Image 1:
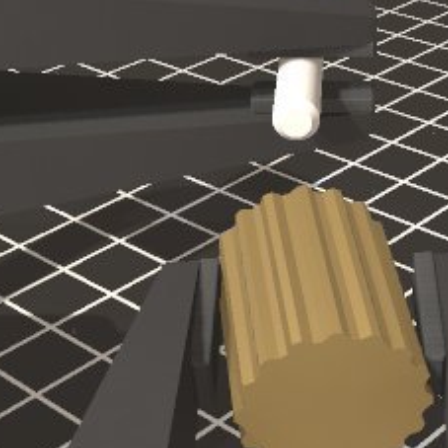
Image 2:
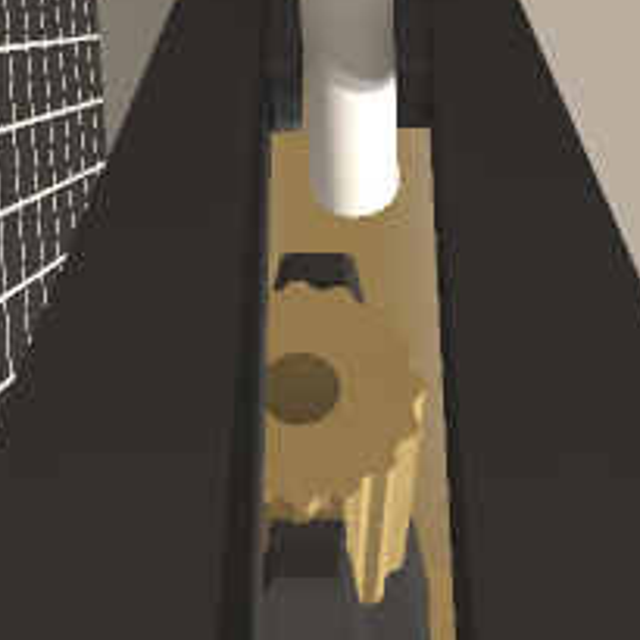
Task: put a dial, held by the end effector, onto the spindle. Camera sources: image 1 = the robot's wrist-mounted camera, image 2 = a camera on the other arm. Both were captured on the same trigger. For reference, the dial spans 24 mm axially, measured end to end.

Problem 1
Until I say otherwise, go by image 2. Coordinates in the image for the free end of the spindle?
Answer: x=354, y=194
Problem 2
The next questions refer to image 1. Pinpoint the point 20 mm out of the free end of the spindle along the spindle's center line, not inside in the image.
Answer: x=287, y=209
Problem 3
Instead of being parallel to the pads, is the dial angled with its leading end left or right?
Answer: Left
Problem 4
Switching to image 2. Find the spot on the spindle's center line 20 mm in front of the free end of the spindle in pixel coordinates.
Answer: x=362, y=382
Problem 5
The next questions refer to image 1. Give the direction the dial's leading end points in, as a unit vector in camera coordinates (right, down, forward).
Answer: [-0.15, -0.64, 0.76]
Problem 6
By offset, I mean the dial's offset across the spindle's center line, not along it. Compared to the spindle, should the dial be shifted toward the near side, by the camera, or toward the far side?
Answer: Toward the near side, 5 mm.
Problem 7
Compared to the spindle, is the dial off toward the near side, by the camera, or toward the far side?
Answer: Toward the far side, 5 mm.
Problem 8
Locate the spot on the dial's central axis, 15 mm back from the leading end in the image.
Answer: x=321, y=348
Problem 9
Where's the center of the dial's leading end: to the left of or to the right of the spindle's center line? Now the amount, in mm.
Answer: Right, 2 mm
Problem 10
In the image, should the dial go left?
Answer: Yes
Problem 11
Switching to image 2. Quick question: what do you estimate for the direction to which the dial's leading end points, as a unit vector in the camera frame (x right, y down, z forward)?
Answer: [0.05, -0.67, -0.74]
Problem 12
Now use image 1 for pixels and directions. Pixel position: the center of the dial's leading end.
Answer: x=301, y=258
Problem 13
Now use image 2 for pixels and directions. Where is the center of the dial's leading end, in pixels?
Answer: x=299, y=388
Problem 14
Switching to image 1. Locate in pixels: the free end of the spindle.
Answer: x=295, y=122
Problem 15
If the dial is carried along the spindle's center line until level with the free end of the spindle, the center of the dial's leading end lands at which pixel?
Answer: x=308, y=157
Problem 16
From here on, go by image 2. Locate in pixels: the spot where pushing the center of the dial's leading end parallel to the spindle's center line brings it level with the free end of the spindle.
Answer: x=284, y=181
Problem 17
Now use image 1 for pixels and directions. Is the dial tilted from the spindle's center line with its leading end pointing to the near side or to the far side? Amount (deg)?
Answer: Near side, 2 degrees
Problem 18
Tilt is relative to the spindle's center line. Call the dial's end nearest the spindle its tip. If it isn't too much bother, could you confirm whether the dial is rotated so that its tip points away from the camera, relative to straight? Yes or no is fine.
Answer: No
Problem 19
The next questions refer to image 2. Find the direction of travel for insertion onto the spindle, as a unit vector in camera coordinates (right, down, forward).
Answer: [-0.01, -0.79, -0.61]
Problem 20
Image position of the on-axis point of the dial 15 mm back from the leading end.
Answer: x=297, y=478
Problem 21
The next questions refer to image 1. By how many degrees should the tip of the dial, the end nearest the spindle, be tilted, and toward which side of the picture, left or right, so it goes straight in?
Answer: 10° to the right
